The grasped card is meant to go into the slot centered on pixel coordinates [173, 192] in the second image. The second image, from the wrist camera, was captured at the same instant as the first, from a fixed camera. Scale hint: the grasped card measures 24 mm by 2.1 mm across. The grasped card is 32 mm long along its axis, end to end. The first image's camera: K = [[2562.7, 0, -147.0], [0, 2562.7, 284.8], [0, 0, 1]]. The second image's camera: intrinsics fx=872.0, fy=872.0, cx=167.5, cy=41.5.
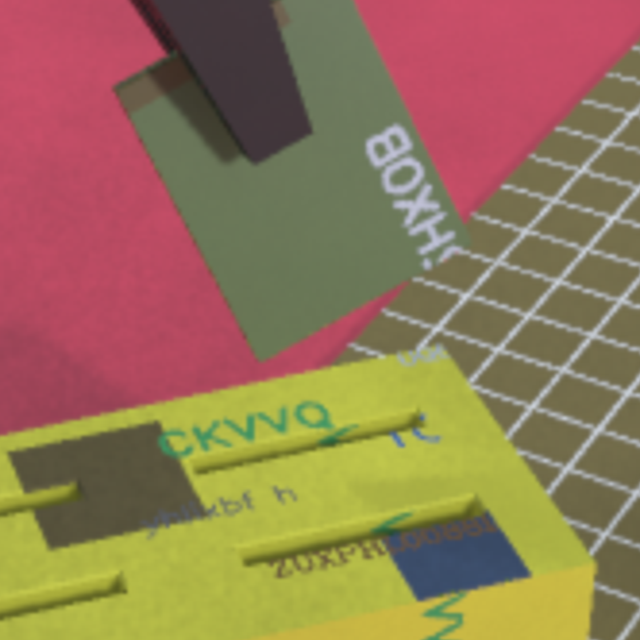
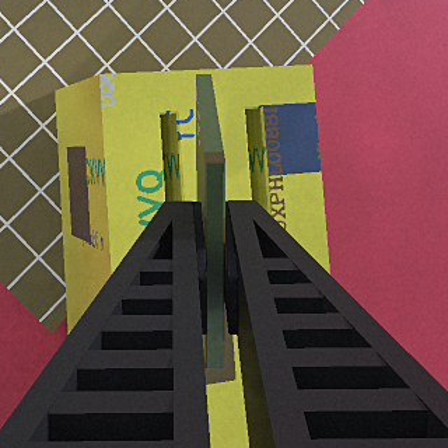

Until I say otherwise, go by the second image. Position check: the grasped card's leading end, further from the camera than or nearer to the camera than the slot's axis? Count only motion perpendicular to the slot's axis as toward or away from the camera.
Nearer
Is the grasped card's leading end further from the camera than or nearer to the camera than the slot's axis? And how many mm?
Nearer, 1 mm
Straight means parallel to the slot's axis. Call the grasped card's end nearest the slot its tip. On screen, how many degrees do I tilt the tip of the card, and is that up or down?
23°, down
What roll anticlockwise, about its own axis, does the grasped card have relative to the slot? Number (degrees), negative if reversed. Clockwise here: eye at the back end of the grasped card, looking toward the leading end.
0
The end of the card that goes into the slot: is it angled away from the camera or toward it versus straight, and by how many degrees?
Away from the camera, 16°
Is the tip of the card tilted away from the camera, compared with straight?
Yes
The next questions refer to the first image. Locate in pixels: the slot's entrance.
(307, 440)
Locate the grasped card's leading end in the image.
(363, 301)
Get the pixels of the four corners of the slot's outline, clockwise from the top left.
(187, 456), (415, 408), (426, 424), (196, 473)
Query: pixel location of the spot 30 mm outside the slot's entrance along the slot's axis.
(311, 196)
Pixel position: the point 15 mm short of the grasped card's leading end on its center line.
(299, 175)
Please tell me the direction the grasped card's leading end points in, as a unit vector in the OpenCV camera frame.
[0.48, 0.82, 0.30]
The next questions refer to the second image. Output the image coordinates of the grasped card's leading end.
(203, 155)
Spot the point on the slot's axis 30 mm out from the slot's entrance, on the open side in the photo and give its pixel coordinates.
(248, 202)
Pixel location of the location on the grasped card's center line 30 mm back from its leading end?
(214, 259)
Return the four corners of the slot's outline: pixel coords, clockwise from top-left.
(160, 114), (176, 113), (187, 271), (170, 273)
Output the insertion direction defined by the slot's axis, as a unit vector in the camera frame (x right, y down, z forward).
[-0.30, 0.12, 0.95]
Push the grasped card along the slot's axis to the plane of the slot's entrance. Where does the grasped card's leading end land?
(169, 155)
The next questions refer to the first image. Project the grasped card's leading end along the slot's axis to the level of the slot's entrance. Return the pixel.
(359, 427)
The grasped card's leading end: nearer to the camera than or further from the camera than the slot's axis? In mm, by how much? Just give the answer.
Further, 2 mm
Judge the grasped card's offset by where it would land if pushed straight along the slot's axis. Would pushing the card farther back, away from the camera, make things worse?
Yes
